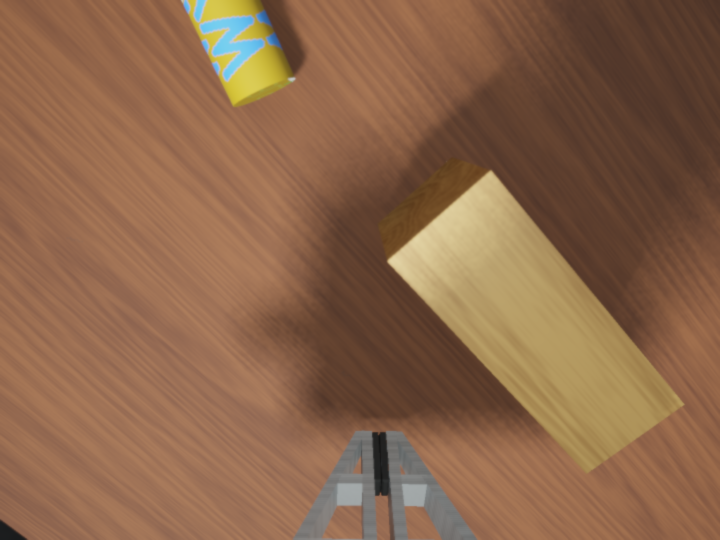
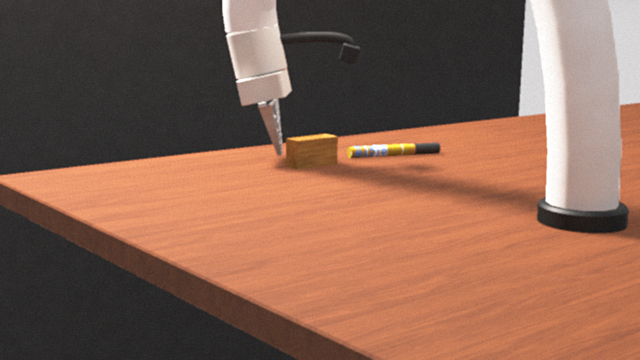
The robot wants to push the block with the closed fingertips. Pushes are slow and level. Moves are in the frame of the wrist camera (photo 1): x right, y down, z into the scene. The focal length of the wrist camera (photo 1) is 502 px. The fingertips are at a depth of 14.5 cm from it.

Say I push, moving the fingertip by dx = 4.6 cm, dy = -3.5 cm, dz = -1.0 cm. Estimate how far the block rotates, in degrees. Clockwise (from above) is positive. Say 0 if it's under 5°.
-36
